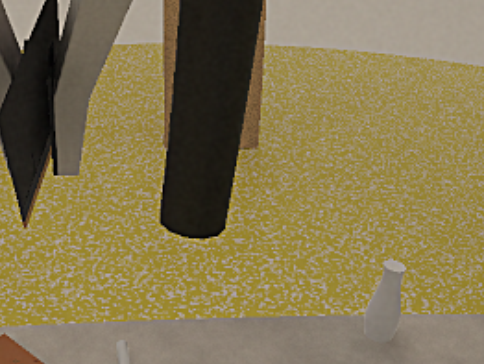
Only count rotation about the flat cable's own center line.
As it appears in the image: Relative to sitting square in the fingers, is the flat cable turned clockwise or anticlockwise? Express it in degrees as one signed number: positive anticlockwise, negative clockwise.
-16

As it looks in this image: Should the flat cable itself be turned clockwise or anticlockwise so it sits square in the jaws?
anticlockwise

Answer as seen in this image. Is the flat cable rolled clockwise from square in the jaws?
yes

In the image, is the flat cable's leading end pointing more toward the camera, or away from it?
away

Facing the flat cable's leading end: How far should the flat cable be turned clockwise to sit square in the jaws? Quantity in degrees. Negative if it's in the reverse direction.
16
